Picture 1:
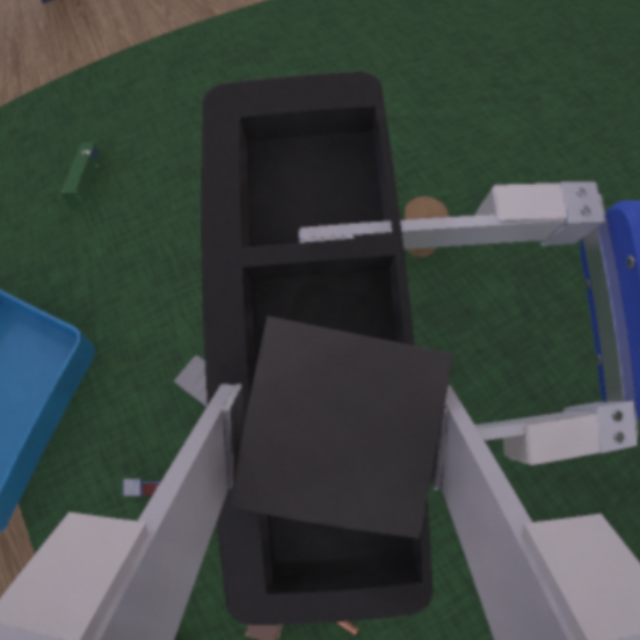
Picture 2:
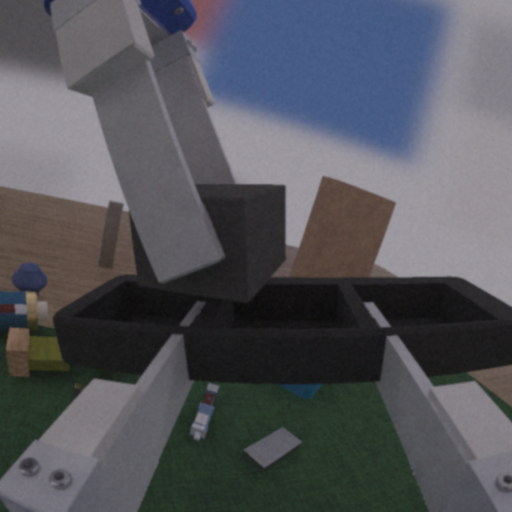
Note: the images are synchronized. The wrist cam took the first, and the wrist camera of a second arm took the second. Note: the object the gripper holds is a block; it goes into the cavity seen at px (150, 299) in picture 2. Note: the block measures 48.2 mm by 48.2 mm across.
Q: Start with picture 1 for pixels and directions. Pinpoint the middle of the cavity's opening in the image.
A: [338, 516]
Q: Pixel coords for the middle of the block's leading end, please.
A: [331, 424]
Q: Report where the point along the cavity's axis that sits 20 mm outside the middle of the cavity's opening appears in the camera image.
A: [339, 531]
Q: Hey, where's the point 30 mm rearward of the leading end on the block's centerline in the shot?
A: [341, 429]
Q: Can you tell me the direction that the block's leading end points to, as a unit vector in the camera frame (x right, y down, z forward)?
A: [-0.09, 0.20, 0.98]
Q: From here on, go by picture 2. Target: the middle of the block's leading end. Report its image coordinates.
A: [217, 273]
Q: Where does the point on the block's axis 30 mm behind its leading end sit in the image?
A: [212, 204]
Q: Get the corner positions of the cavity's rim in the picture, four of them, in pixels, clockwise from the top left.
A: [71, 316], [125, 281], [218, 283], [190, 326]
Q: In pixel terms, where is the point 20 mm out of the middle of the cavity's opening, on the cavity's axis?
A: [146, 256]
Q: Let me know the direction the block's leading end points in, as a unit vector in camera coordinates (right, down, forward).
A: [0.00, 0.95, 0.30]
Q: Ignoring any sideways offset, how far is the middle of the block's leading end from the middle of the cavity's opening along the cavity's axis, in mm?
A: 12.9 mm
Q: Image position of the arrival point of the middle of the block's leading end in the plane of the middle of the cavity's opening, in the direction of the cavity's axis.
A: [218, 301]
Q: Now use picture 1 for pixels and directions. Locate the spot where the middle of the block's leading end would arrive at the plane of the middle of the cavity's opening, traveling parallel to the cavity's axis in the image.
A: [331, 423]
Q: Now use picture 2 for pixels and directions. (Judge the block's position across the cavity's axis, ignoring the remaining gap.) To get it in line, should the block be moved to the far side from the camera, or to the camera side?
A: To the far side from the camera, 10.5 mm.
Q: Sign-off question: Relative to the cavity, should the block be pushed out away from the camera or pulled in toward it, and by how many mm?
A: Out away from the camera, 10.5 mm
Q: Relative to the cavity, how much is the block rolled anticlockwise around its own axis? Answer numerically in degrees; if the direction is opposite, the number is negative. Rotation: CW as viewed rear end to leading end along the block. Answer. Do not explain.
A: -15
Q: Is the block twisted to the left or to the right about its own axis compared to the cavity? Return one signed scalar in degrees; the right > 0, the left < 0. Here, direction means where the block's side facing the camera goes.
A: -15
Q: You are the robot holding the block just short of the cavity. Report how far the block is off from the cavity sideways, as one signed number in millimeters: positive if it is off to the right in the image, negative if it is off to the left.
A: +30.7 mm
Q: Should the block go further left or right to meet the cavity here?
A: left
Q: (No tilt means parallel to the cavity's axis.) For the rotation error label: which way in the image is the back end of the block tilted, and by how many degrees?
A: Left, 2°
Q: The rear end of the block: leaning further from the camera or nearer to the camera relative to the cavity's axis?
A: nearer
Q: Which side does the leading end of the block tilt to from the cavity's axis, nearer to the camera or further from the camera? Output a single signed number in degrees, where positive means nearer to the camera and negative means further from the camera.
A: -5
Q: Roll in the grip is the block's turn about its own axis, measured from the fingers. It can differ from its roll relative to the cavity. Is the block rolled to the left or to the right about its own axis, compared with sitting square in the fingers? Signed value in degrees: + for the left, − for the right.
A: 11
